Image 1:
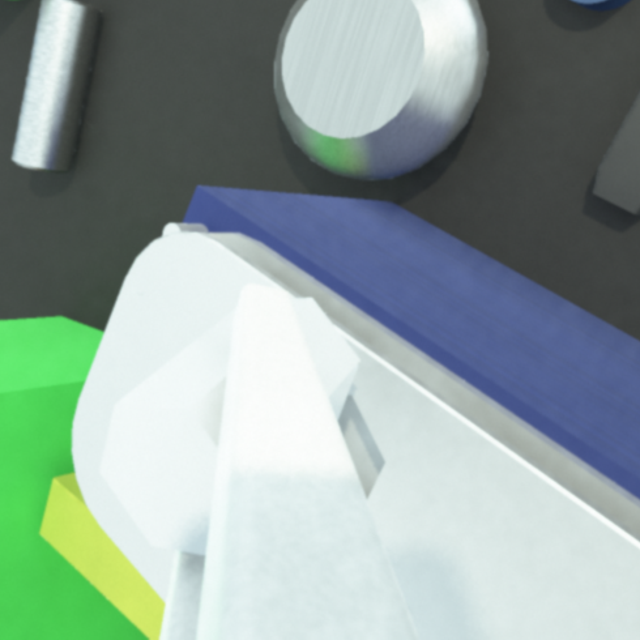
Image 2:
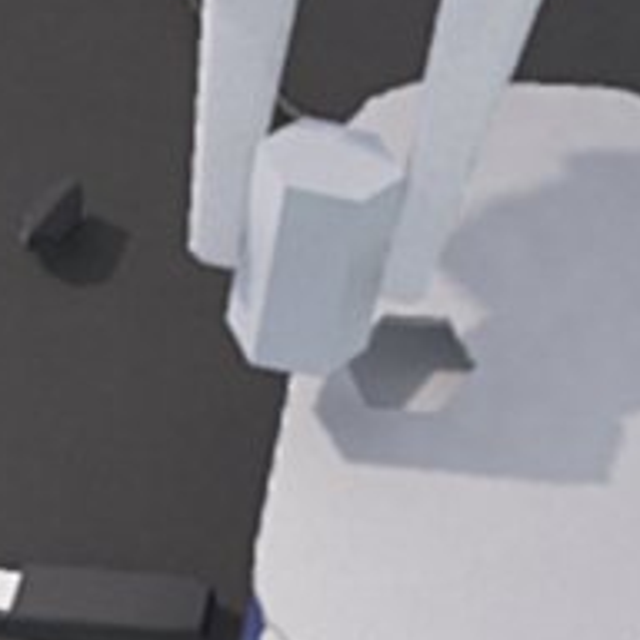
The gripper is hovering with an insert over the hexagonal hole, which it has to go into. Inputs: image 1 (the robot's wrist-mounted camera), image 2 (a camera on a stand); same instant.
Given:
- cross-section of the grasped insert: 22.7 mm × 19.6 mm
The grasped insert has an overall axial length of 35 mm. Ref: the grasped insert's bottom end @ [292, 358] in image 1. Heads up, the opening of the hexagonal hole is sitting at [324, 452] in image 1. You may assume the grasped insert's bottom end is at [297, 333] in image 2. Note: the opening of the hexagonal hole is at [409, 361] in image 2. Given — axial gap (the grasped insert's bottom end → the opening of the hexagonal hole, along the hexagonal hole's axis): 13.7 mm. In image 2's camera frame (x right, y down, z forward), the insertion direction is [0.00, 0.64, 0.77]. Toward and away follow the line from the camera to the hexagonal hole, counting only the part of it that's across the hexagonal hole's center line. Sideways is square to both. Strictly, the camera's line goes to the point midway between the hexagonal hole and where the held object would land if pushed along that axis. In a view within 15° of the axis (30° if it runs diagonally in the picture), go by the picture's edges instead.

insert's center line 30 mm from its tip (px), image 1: [189, 460]
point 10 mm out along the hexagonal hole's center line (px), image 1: [289, 463]
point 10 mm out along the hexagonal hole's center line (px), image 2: [404, 326]
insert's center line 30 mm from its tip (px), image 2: [327, 183]
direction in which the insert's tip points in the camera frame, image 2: [-0.25, 0.80, 0.54]
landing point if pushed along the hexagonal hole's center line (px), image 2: [307, 381]
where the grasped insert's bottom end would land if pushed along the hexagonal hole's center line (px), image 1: [340, 350]

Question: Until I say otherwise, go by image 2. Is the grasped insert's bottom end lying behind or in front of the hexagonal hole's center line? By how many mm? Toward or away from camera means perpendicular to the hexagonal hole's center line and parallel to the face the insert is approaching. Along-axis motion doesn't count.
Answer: in front, 0.3 mm

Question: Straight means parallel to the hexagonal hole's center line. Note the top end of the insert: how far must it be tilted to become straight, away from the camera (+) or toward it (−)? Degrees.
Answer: -13°

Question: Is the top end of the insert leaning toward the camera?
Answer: No

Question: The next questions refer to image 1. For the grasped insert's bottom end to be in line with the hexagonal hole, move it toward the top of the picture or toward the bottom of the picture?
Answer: down

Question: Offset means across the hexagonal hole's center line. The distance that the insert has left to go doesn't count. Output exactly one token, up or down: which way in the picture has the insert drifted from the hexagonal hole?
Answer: up

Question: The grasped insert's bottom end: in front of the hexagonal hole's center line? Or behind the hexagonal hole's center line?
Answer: in front
